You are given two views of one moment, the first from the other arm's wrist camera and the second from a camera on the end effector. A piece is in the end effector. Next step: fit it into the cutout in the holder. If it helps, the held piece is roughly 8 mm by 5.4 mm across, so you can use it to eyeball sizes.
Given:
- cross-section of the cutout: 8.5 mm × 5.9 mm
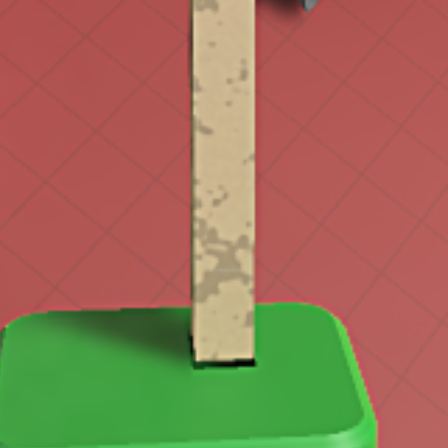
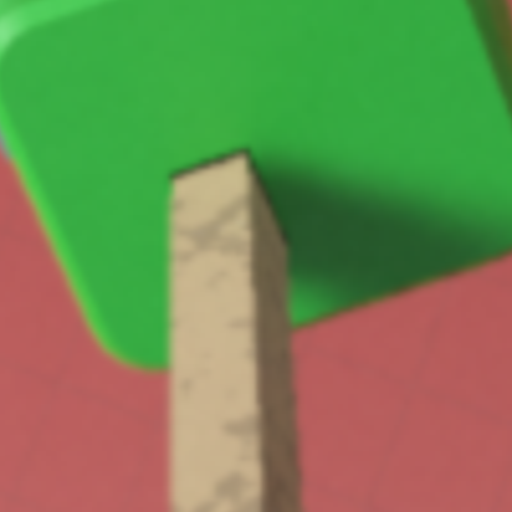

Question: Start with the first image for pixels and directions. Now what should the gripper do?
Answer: It's lined up and straight, so push it straight in.

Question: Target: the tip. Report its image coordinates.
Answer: (221, 346)

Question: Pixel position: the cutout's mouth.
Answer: (221, 348)

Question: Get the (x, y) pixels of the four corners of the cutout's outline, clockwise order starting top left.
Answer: (188, 331), (249, 329), (256, 366), (192, 369)

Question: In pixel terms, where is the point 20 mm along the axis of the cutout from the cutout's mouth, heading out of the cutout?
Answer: (221, 149)

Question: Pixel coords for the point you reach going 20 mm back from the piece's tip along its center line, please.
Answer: (221, 146)

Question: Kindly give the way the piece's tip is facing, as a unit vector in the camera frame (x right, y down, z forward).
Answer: [-0.01, 0.97, 0.23]

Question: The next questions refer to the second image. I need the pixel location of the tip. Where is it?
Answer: (229, 211)

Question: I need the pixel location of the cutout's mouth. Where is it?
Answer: (229, 210)

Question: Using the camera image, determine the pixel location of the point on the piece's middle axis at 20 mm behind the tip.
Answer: (234, 359)

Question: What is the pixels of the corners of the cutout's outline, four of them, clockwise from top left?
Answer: (168, 173), (248, 146), (290, 245), (211, 273)

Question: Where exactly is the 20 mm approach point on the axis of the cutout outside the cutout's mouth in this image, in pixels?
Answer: (233, 356)

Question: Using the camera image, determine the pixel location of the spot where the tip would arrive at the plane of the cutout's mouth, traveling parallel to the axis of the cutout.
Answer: (229, 210)

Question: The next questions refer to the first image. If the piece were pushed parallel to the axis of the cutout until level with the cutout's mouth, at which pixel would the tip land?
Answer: (221, 348)

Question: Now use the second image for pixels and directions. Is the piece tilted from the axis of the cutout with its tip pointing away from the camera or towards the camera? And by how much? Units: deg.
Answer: 0.4° towards

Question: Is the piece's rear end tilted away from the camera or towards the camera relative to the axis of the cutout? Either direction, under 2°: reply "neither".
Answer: neither
